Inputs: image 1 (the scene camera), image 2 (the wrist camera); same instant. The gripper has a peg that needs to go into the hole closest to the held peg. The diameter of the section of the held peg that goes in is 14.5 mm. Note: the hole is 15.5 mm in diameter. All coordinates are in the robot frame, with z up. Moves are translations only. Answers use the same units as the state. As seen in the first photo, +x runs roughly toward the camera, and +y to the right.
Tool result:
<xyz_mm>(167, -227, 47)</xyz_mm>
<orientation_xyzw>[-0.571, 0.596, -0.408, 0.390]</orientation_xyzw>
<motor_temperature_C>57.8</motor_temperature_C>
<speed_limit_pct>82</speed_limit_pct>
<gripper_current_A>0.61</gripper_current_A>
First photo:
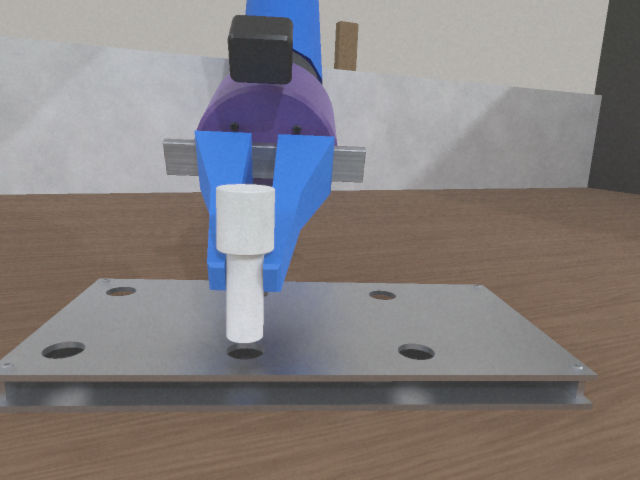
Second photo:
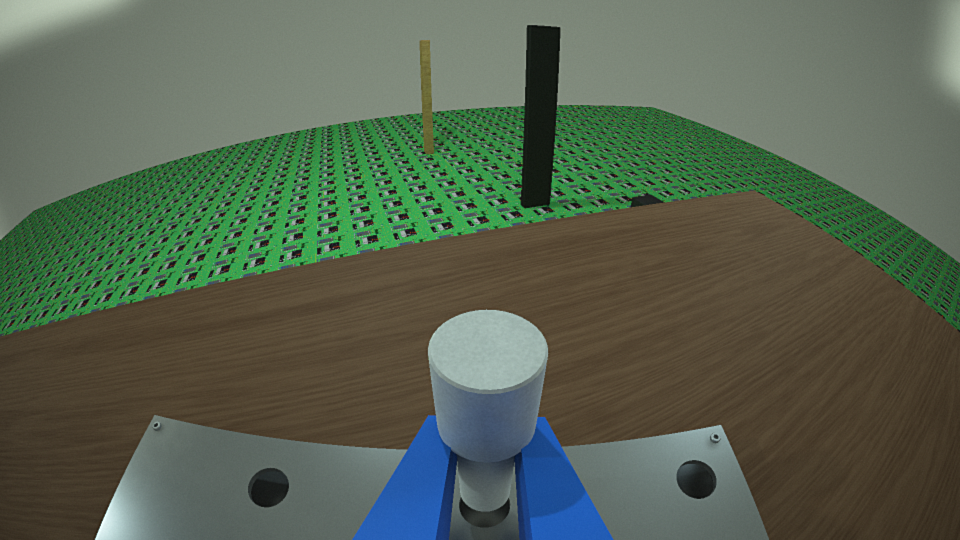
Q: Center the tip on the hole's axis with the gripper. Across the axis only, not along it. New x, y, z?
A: (165, -227, 47)
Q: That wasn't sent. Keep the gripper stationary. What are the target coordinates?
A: (167, -227, 47)
